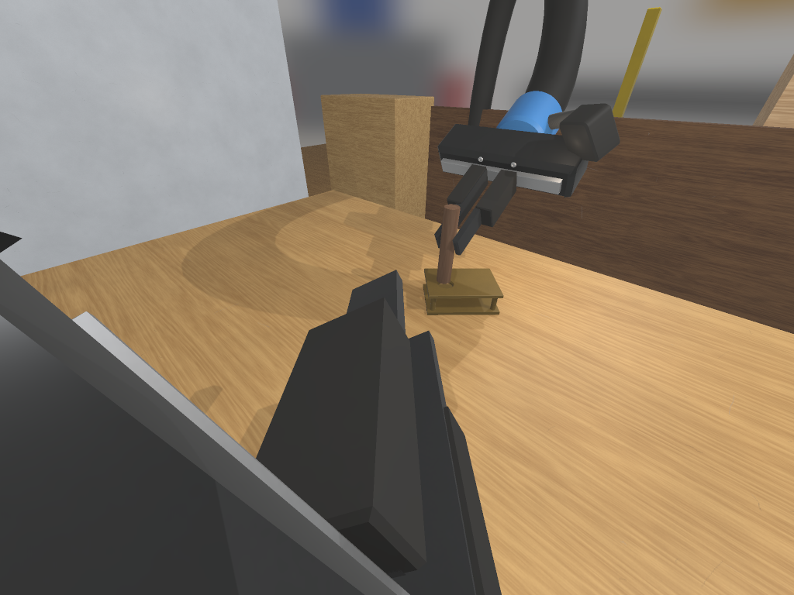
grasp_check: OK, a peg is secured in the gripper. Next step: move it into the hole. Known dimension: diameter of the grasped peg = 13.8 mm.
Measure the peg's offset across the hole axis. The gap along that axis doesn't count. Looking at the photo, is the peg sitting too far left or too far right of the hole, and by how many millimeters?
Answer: Too far left, 2.5 mm
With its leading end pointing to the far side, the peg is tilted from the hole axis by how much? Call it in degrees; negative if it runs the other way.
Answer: 0
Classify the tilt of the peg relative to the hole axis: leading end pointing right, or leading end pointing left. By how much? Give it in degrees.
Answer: 1 degree left
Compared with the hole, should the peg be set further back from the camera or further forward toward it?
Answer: Further forward
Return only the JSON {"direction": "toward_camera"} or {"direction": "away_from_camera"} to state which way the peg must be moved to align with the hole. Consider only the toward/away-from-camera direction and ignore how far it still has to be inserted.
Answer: {"direction": "toward_camera"}
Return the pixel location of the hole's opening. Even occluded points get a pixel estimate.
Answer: (445, 283)
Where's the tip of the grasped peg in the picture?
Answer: (443, 280)
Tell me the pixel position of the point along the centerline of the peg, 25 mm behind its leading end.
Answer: (446, 257)
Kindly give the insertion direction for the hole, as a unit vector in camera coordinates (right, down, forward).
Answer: [0.00, 0.82, 0.57]
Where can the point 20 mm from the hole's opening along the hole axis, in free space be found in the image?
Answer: (447, 266)
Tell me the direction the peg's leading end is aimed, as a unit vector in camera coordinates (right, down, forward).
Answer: [-0.02, 0.81, 0.58]
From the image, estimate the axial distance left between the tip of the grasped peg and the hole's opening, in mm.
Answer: 1.8
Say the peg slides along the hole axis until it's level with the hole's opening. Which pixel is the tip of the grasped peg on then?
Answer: (443, 281)
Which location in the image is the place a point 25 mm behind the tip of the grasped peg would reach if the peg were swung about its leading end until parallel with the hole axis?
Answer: (445, 257)
